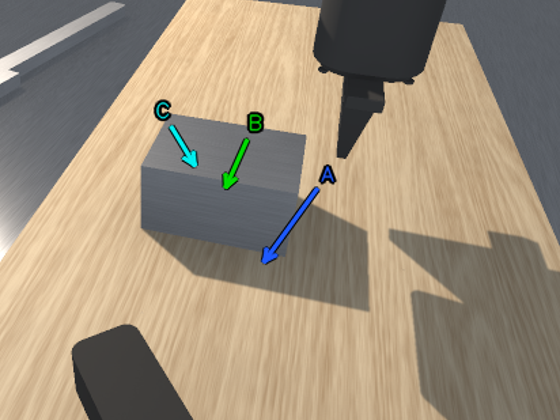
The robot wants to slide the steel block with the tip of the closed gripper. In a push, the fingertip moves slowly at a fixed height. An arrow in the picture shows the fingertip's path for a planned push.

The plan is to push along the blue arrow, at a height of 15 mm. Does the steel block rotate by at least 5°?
Yes.
